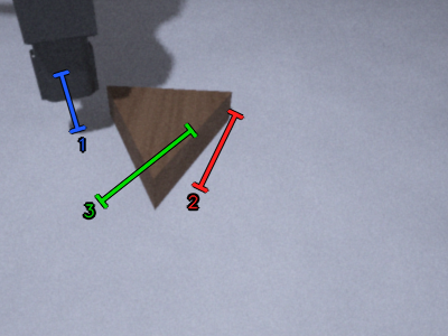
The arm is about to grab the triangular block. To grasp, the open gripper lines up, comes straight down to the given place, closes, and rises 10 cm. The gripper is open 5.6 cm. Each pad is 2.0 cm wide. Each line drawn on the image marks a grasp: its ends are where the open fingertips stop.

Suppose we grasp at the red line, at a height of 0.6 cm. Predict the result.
A finger hits the triangular block on the way in.
